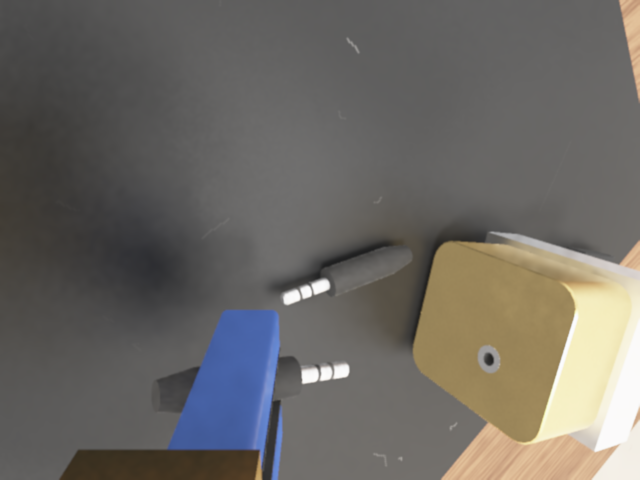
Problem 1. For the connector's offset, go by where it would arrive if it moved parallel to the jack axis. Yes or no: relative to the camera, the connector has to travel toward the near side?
No
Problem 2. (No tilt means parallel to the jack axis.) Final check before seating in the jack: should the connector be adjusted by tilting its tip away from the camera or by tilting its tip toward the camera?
It should be adjusted by tilting its tip 3° toward the camera.
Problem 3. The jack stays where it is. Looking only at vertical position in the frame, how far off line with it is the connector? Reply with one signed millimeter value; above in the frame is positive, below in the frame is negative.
+1.8 mm
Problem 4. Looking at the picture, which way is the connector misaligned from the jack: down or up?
Up
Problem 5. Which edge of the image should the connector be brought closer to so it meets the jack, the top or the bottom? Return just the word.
bottom
